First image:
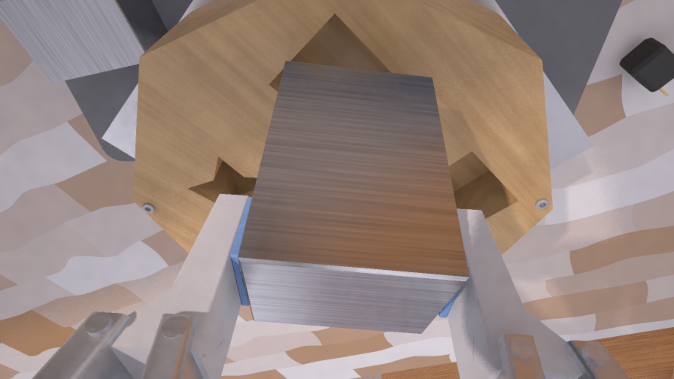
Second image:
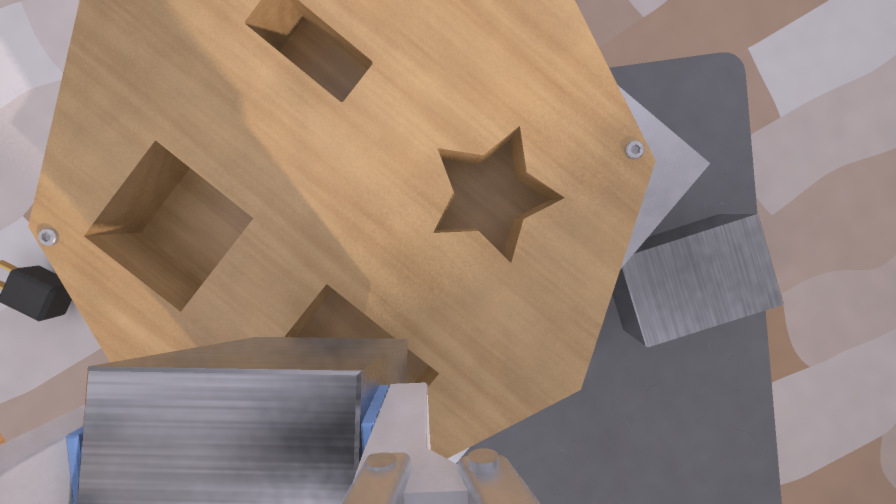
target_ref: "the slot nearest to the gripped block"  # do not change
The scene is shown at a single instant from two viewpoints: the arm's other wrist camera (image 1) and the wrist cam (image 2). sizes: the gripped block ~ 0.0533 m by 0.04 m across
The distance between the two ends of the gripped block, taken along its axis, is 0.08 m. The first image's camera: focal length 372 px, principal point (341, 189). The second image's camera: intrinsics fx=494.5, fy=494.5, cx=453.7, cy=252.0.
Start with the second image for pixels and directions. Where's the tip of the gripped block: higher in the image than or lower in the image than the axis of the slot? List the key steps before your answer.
Leading end at (330, 395), slot at (349, 370)
Gap along the axis ≈ 18.9 mm
Pushed straight in, it lands at (342, 377)
Its miss has a component of 7.4 px down in the image
Scale that way ≈ 2.53 px/mm
Offset = 7.4 / 2.53 = 2.9 mm
Answer: Lower

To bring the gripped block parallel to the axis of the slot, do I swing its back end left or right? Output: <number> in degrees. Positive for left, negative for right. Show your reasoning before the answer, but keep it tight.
Leading end at (330, 395)
50 mm back along its center line: (276, 434)
If it were straight, that would be at (277, 469)
The difference has a component of 1.8 px left
At about 4.02 px/mm, that's 1.8 / 4.02 = 0.4 mm
Its back end leans asin(0.4 / 50) = 0° that way
Answer: 0

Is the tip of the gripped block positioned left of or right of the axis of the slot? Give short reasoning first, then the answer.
Leading end at (330, 395), slot at (349, 370)
Gap along the axis ≈ 18.9 mm
Pushed straight in, it lands at (342, 377)
Its miss has a component of 6.7 px left
Scale that way ≈ 2.58 px/mm
Offset = 6.7 / 2.58 = 2.6 mm
Answer: Left

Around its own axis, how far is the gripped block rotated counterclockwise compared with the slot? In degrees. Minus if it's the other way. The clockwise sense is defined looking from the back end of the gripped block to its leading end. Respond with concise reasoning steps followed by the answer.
Across its leading end, its midline runs from (328, 452) to (332, 339)
Matched to the slot, that would run from (294, 439) to (365, 352)
So it's rolled about 39° counterclockwise
Answer: 39

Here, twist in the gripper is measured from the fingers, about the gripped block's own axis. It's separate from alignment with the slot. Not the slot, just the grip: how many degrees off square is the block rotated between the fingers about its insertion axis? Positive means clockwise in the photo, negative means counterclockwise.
3°

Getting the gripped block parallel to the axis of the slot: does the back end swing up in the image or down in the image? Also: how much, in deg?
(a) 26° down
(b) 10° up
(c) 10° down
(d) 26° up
c

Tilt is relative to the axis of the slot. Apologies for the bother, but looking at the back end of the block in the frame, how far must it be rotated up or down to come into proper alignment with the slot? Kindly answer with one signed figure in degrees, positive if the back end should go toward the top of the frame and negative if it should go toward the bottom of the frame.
-10°

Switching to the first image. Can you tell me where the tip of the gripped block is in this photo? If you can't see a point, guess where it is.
(352, 111)

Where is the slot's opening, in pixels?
(346, 95)

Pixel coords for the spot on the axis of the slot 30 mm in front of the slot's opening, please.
(344, 131)

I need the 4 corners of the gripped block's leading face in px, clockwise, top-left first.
(287, 61), (429, 77), (404, 151), (288, 139)

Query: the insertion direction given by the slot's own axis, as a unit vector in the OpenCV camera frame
[0.04, -0.66, 0.75]

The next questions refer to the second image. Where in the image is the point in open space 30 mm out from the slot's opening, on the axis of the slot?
(329, 399)

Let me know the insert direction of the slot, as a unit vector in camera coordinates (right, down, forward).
[0.01, -0.08, 1.00]

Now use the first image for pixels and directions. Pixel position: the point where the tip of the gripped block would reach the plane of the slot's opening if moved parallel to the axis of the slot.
(353, 89)
